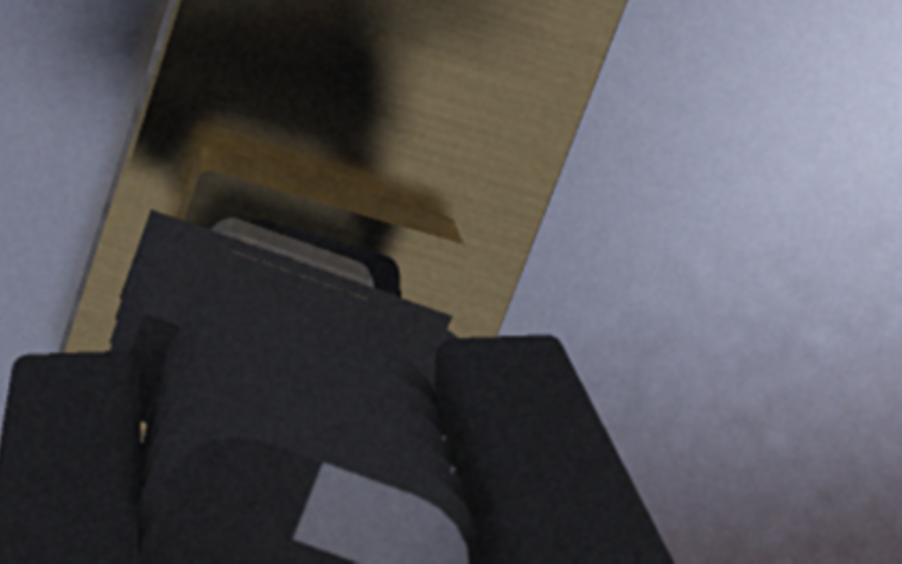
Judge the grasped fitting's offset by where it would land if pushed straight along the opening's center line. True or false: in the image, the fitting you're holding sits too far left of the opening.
True

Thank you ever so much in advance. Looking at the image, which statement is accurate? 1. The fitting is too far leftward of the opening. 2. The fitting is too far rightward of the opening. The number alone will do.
1

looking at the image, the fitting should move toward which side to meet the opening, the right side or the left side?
the right side

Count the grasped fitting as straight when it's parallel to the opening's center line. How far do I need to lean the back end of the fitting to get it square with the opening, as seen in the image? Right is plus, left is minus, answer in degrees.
2°

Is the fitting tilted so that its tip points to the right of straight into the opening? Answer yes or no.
yes

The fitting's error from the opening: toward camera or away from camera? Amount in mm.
Toward camera, 2.9 mm.

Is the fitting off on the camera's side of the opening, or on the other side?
the camera's side

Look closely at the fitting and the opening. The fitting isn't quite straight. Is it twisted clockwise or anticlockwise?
clockwise

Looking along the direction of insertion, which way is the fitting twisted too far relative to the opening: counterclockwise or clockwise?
clockwise

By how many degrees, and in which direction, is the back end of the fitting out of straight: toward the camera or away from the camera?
4°, toward the camera

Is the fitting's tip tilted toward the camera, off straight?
No.

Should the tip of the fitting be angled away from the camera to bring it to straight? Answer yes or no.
no
